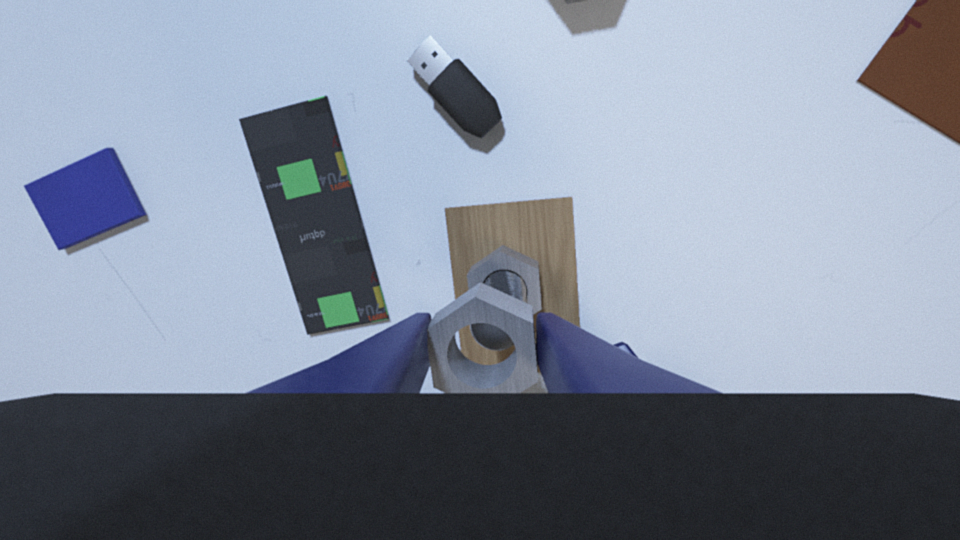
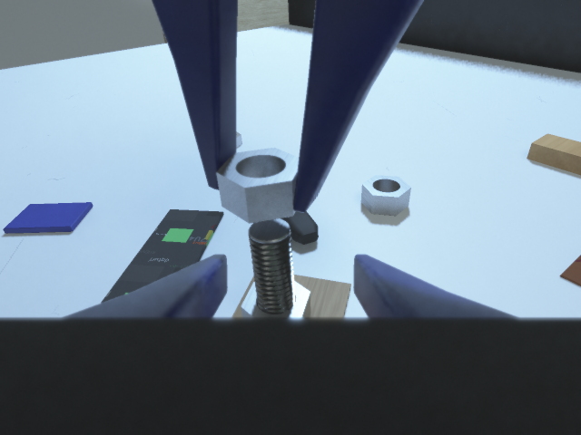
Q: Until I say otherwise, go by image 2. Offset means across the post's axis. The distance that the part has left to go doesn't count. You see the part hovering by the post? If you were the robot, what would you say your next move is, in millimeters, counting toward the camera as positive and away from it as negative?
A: +2 mm

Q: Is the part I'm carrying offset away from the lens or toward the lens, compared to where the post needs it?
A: It's offset away from the lens.

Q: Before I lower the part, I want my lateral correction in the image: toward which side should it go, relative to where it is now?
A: The right.

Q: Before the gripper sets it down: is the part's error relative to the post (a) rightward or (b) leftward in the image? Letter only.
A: b
